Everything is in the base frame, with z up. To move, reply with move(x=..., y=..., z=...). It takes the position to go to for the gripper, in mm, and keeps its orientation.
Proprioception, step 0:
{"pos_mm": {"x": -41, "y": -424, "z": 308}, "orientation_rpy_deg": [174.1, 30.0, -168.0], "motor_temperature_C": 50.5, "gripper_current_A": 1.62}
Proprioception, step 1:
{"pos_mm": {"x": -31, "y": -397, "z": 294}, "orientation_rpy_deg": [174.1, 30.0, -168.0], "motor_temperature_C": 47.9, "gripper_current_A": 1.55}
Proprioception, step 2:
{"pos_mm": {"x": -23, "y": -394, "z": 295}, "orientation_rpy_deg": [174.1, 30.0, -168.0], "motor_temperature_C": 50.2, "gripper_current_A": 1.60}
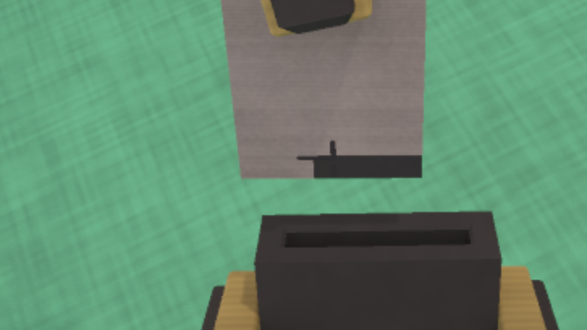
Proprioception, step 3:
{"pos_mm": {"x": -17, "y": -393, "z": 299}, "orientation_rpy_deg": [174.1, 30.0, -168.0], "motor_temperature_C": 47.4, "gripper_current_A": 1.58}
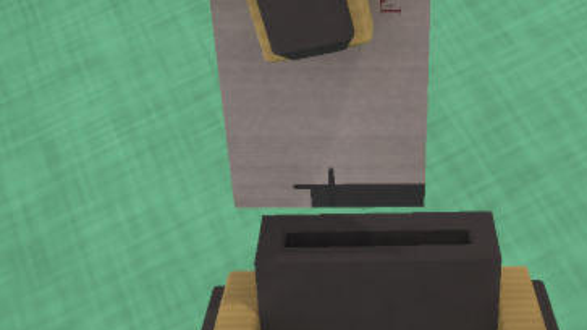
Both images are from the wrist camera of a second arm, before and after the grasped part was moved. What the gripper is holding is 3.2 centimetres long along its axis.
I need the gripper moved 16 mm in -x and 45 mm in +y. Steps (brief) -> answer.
Now at {"x": -17, "y": -393, "z": 299}
Move by {"x": -16, "y": 45, "z": 0}
x: -17 - 16 = -33
y: -393 + 45 = -348
z: 299 + 0 = 299
Answer: move(x=-33, y=-348, z=299)
